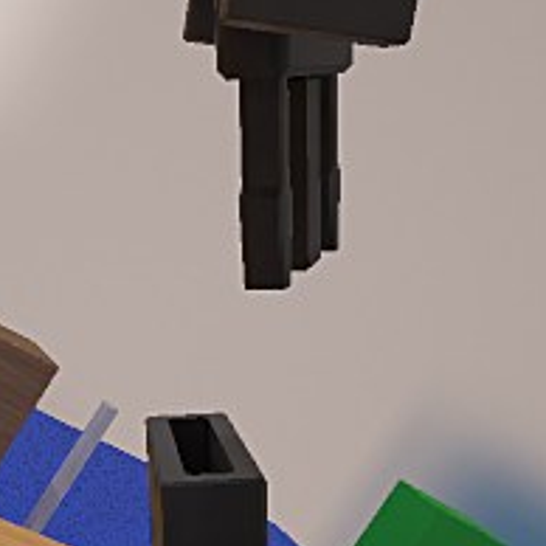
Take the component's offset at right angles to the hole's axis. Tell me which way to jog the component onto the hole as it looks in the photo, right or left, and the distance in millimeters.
Left, 12 millimeters
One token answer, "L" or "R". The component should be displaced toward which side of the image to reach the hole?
L
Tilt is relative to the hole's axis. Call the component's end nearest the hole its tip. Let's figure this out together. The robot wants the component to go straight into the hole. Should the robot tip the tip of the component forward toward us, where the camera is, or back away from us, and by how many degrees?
Forward toward us, 6 degrees.
